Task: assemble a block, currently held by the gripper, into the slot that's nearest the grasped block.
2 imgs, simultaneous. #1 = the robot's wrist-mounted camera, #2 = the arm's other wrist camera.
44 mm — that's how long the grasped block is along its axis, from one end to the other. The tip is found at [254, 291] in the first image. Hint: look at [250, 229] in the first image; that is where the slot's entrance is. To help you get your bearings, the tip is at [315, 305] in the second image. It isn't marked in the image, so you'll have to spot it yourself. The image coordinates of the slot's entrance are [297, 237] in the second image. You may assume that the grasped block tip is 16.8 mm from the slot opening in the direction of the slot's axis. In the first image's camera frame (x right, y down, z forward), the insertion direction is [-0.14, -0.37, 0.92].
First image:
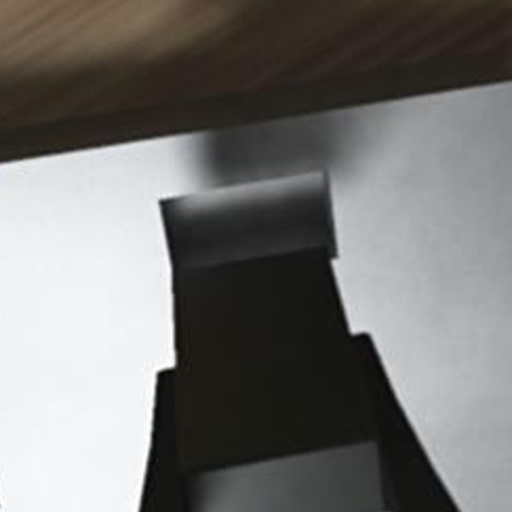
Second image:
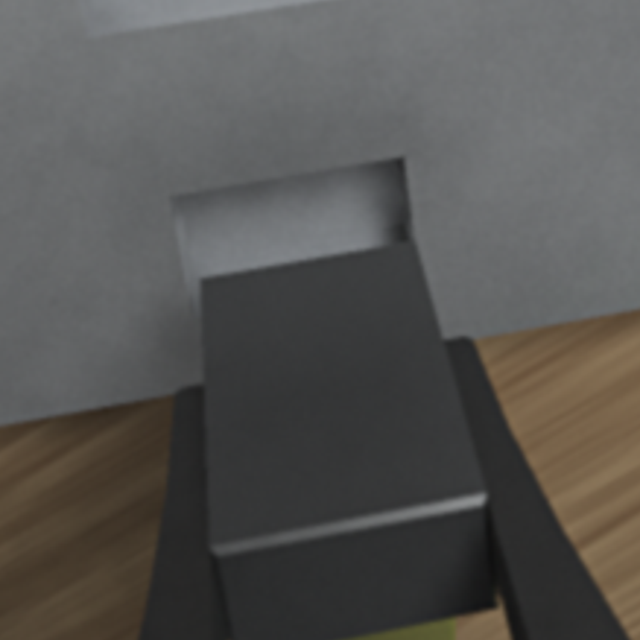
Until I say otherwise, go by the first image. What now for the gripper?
It's lined up and straight, so slide it straight in.
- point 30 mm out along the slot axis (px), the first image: [267, 334]
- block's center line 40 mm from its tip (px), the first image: [282, 472]
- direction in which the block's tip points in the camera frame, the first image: [-0.14, -0.38, 0.92]
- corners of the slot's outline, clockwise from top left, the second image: [169, 196], [404, 156], [419, 277], [192, 317]
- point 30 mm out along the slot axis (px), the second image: [319, 386]
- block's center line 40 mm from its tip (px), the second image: [354, 551]
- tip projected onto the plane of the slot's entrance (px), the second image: [303, 228]
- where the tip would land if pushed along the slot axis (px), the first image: [245, 236]
